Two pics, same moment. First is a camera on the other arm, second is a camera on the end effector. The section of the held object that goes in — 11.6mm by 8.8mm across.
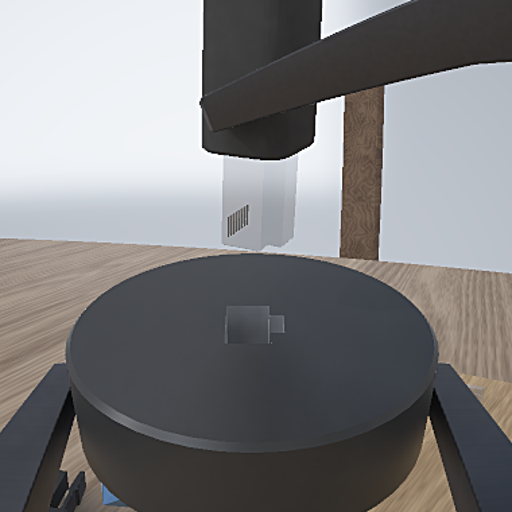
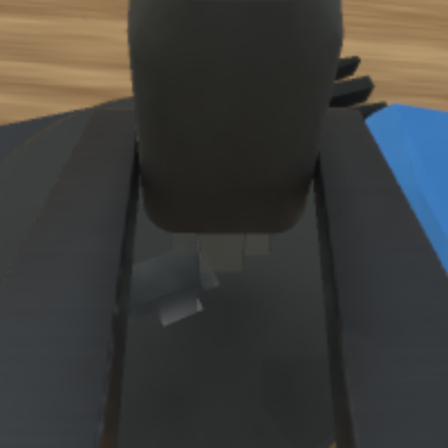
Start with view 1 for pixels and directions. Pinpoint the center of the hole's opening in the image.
(247, 323)
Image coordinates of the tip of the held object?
(256, 237)
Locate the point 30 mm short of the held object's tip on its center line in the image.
(263, 50)
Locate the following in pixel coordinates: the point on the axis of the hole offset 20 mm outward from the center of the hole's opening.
(247, 204)
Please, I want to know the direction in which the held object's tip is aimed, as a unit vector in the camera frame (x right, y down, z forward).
[-0.03, 0.87, 0.49]
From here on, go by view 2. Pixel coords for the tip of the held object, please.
(220, 230)
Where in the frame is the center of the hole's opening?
(165, 279)
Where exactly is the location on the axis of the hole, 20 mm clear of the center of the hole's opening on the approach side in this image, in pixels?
(156, 216)
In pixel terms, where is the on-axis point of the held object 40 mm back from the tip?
(232, 52)
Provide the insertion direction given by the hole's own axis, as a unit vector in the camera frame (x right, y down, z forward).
[0.01, 0.55, 0.84]
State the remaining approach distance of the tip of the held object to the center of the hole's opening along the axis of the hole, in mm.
11.9 mm
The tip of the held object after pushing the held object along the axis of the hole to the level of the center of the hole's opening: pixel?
(221, 266)
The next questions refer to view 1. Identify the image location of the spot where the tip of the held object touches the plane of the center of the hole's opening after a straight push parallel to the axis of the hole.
(255, 302)
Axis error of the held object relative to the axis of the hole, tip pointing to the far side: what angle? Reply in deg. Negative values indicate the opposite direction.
-1
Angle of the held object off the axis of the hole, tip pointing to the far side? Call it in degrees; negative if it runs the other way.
-1
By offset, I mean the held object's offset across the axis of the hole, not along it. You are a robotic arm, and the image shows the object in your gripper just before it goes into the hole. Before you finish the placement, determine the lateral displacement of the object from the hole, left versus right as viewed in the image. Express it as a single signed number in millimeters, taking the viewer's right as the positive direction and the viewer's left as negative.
+1.3 mm
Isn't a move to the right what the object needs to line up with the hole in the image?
No
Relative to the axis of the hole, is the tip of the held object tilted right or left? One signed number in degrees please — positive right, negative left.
-2
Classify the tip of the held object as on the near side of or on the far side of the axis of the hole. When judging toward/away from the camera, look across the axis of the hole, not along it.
far side
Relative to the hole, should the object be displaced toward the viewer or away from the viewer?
Toward the viewer
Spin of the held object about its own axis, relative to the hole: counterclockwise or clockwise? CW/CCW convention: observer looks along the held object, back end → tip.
clockwise
